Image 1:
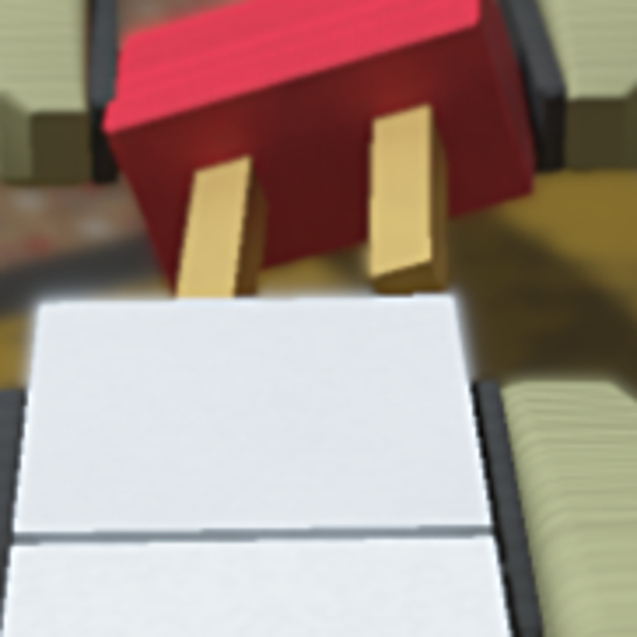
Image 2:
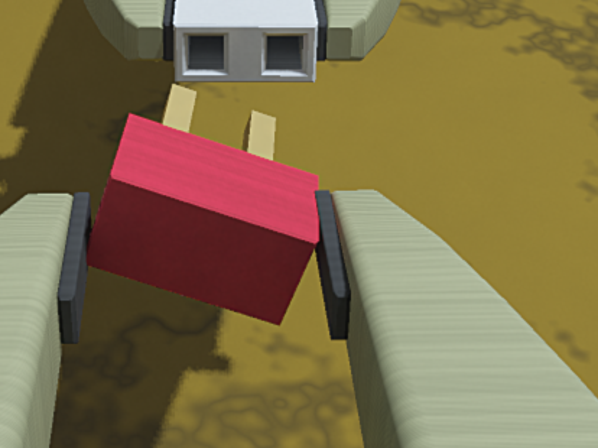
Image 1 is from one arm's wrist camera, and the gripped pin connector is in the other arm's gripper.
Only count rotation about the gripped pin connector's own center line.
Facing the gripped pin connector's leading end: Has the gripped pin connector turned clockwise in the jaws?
No
